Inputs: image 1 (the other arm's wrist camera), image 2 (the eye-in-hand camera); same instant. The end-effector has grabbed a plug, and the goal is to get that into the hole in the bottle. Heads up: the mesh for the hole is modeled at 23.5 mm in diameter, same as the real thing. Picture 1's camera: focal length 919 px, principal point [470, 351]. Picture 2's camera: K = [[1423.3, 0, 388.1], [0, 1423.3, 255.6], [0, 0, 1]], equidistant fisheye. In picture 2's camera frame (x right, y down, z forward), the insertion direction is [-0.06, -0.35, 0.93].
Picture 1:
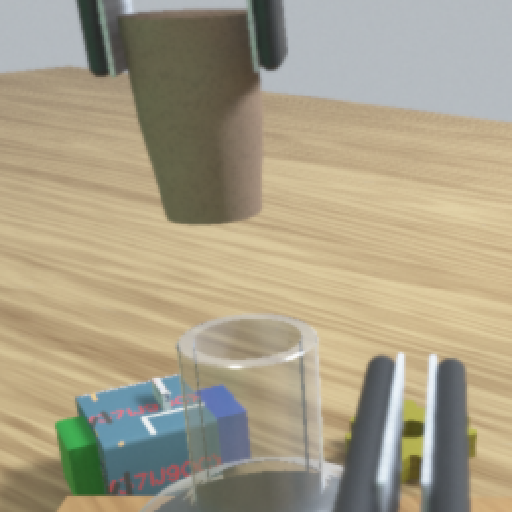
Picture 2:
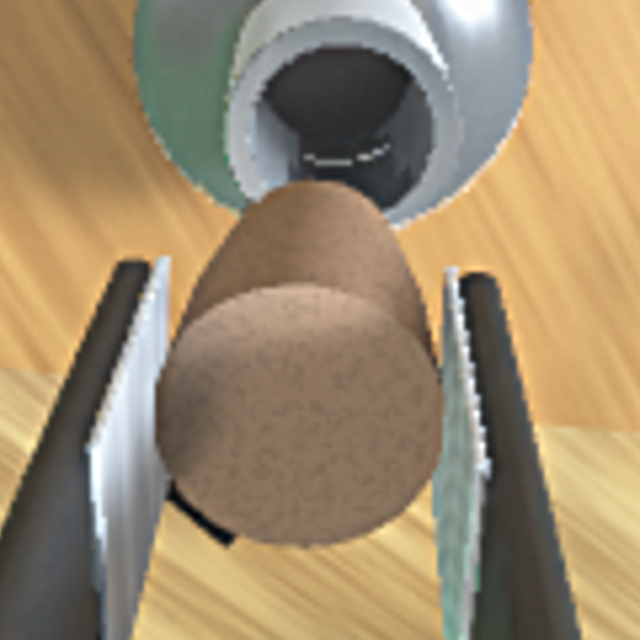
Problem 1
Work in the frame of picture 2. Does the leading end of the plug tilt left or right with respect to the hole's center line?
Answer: right

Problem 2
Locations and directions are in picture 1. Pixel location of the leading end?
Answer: [214, 212]

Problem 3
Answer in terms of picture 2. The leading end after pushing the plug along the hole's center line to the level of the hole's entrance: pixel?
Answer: [310, 178]

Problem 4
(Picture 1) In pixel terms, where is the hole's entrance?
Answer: [247, 338]

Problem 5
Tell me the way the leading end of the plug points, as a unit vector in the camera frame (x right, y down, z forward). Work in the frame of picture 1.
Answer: [0.02, 0.91, 0.41]

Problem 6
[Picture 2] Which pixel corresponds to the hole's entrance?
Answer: [342, 134]

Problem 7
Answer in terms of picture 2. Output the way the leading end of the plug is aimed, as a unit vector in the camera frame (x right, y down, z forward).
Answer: [-0.02, -0.35, 0.94]

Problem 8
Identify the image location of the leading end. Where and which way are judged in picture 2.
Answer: [313, 262]

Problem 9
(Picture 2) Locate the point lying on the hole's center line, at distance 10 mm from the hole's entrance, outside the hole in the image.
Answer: [344, 157]

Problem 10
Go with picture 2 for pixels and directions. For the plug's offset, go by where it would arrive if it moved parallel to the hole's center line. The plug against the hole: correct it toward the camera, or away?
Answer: toward the camera

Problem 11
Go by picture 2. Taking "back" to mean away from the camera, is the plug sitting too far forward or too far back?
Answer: too far back

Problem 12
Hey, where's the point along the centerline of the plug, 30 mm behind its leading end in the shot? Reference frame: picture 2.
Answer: [302, 383]

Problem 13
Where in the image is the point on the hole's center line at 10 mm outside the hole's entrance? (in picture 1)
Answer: [244, 295]

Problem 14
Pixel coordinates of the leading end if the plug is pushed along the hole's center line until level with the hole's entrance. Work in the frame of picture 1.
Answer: [227, 349]
